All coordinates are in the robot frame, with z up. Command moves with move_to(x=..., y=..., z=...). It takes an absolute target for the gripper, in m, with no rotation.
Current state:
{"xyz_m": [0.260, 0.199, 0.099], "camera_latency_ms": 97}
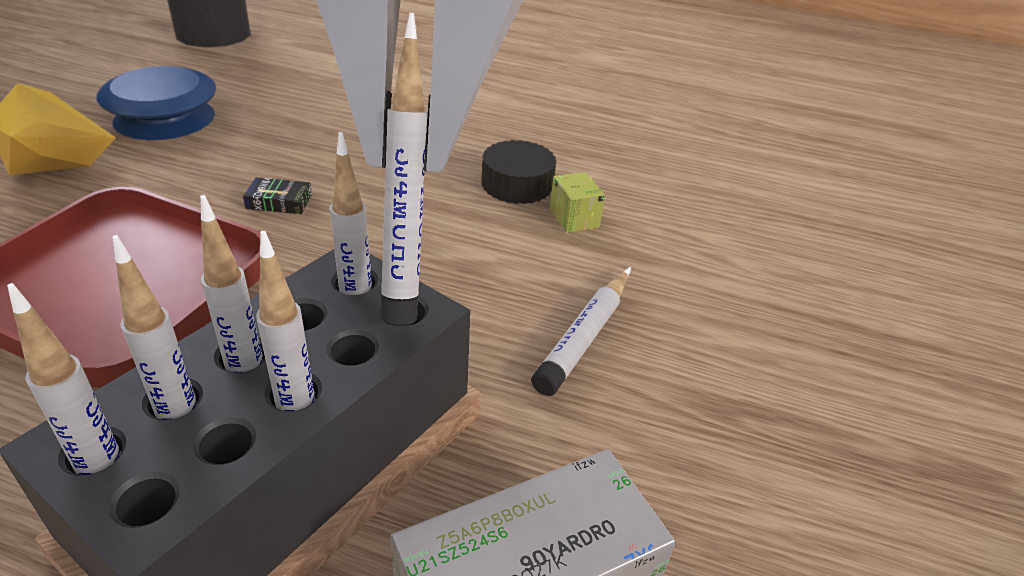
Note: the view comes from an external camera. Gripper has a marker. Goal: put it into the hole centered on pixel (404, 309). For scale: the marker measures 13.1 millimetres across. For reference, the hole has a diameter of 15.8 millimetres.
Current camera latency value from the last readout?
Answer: 97 ms
